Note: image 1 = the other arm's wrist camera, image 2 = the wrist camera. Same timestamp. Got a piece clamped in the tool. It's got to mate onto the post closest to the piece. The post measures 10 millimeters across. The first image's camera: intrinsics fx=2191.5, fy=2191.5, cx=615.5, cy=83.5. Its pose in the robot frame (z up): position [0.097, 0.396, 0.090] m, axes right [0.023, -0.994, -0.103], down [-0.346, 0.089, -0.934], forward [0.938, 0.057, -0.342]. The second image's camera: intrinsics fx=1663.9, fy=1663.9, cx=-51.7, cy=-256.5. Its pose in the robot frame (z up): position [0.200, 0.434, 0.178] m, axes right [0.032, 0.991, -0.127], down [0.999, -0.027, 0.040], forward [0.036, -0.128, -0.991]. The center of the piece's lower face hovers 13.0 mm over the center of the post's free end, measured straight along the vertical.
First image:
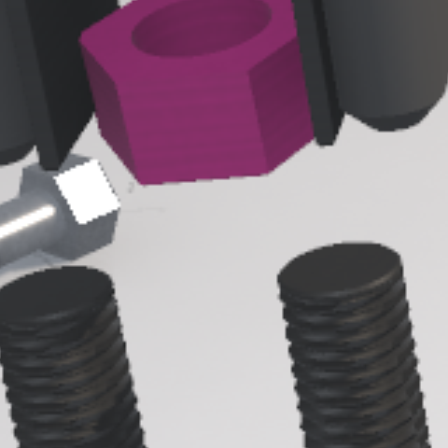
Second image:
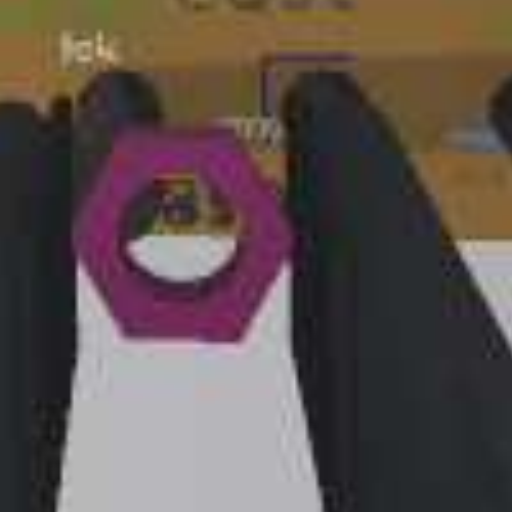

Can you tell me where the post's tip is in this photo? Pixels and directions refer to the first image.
(338, 266)
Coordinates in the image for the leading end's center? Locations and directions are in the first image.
(223, 127)
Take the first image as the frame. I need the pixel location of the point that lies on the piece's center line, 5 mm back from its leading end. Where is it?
(211, 67)
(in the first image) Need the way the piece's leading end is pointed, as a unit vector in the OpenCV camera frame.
[0.10, 0.88, 0.46]
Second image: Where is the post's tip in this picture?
(110, 197)
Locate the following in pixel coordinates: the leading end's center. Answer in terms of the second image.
(179, 219)
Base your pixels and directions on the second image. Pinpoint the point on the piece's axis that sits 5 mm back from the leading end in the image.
(180, 230)
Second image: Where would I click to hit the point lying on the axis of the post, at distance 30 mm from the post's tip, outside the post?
(98, 319)
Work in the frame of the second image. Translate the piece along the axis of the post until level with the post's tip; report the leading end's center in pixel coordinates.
(178, 174)
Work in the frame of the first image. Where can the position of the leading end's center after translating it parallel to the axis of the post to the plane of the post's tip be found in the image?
(251, 286)
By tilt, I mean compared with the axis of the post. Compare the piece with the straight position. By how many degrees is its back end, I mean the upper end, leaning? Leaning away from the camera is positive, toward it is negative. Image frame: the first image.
-8°
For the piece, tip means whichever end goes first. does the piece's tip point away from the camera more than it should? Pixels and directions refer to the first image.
yes
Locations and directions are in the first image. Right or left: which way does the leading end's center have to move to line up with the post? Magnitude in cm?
0.67 cm right
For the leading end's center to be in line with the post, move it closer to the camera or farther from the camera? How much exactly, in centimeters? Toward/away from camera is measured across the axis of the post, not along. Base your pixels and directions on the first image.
0.07 cm farther
